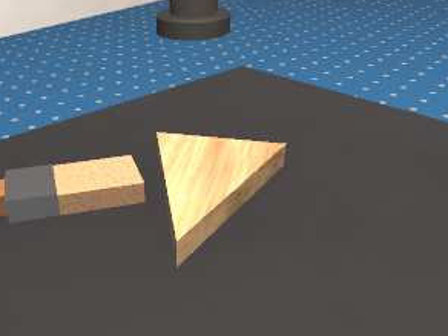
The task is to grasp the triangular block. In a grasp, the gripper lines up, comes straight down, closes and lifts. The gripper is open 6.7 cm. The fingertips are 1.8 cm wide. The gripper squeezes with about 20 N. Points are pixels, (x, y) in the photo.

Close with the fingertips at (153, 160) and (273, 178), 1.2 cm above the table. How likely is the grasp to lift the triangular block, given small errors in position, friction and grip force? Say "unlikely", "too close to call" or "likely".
too close to call
